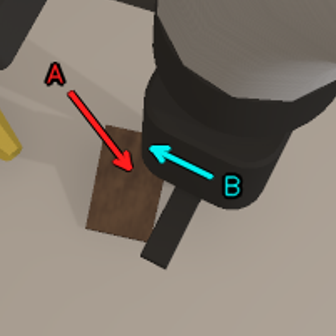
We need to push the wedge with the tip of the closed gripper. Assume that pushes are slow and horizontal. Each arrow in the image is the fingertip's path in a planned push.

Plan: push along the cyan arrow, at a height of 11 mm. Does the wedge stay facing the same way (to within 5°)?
No.
